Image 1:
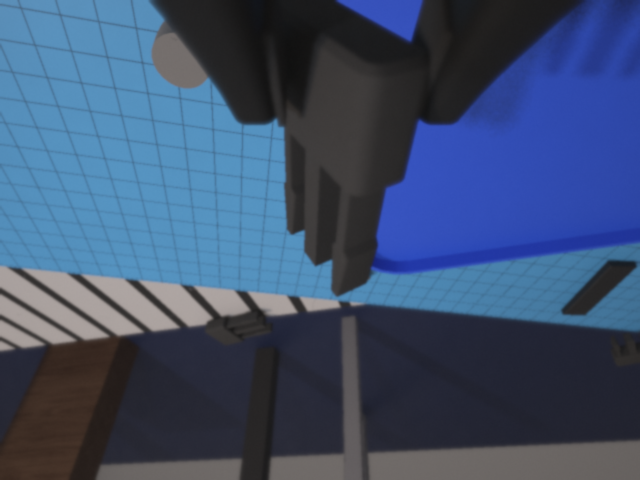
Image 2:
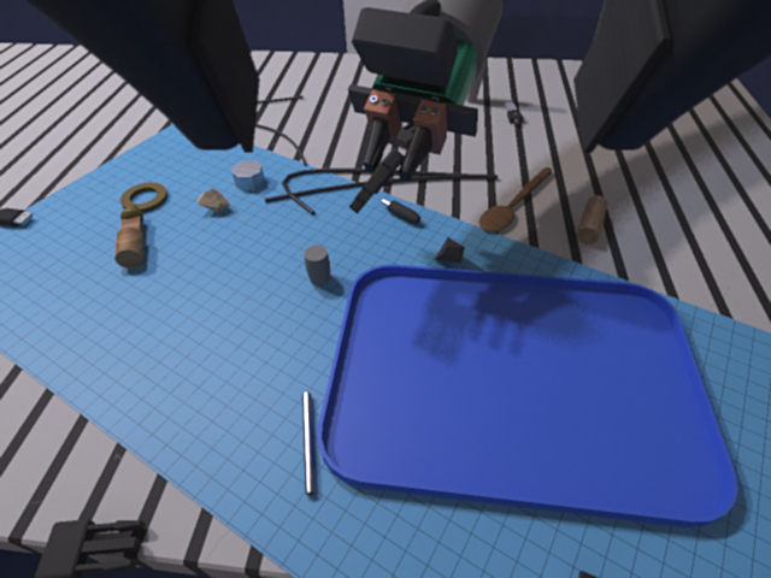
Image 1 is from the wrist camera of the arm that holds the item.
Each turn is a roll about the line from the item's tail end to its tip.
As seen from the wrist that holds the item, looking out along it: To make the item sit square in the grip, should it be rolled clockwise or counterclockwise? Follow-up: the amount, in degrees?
clockwise, 30 degrees

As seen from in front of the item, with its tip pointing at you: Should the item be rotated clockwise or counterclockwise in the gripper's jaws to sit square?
counterclockwise

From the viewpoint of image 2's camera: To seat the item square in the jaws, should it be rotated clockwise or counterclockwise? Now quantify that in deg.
counterclockwise, 30 degrees
